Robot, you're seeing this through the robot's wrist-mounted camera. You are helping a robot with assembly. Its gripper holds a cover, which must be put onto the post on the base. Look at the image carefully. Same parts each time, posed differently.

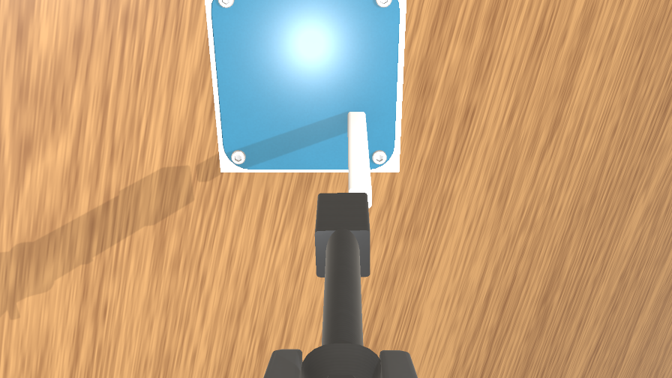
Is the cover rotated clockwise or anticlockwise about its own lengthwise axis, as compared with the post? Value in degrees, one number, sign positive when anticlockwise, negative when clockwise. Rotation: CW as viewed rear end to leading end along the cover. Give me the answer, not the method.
1
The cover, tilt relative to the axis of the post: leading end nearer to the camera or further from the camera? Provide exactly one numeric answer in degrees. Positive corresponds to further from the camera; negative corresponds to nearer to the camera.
0
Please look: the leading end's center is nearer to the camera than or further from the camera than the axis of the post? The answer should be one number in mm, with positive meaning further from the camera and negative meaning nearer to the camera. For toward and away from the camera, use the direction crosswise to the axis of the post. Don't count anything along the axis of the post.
0.6
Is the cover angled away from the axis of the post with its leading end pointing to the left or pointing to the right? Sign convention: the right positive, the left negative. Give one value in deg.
0
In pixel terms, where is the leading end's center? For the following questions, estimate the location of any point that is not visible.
(342, 214)
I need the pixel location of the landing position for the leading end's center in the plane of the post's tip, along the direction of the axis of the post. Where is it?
(343, 203)

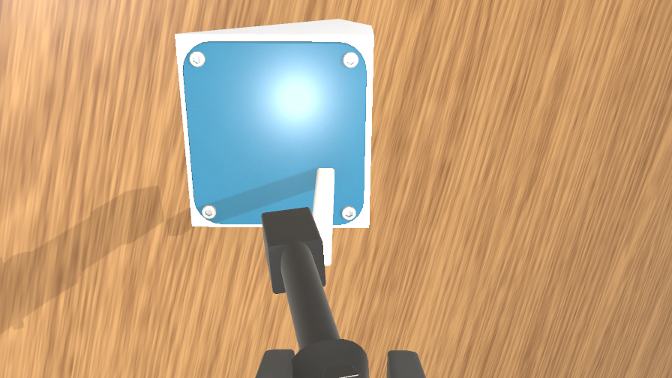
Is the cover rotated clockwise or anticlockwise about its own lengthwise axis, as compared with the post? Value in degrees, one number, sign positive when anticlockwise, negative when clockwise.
4
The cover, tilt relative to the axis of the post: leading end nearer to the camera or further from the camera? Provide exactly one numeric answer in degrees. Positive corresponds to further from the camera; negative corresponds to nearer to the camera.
2
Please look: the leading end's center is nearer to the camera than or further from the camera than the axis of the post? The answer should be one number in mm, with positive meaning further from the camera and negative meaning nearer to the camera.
-7.9
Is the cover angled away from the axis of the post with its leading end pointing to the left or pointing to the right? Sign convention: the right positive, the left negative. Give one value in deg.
-11
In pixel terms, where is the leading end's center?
(287, 231)
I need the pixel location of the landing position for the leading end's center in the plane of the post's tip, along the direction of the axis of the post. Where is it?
(288, 227)

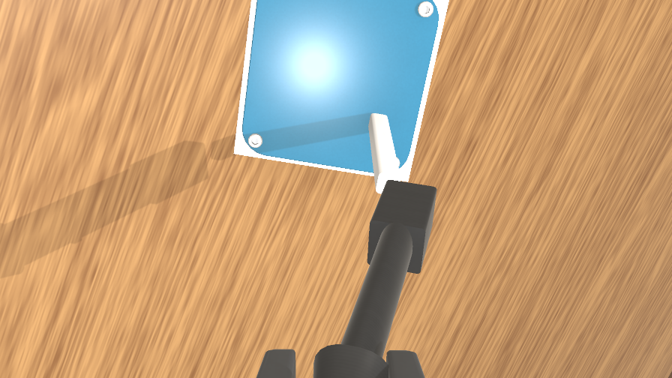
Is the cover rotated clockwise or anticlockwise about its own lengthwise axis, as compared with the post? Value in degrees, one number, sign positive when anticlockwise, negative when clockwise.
7
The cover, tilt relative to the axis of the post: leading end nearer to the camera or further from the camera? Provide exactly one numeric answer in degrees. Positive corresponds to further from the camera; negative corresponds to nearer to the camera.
-5
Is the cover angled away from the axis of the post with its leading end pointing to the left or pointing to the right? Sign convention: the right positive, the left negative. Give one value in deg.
16
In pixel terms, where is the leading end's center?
(409, 204)
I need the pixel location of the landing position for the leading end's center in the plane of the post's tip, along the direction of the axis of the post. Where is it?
(405, 184)

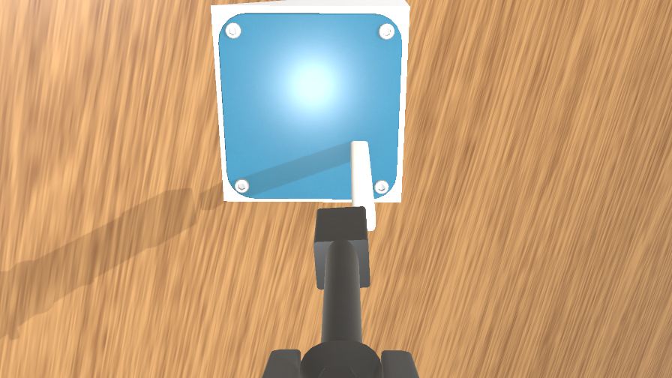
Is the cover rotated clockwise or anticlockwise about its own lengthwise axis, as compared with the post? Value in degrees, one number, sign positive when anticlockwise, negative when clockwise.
4
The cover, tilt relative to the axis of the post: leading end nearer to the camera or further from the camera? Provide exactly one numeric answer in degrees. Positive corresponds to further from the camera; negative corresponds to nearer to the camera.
0
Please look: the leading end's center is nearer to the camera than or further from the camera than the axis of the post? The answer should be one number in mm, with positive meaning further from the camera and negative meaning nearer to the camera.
-0.7
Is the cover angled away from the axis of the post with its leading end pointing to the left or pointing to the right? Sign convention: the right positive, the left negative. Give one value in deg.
0
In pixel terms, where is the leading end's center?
(342, 229)
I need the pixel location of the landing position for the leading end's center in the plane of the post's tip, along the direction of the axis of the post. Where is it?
(342, 220)
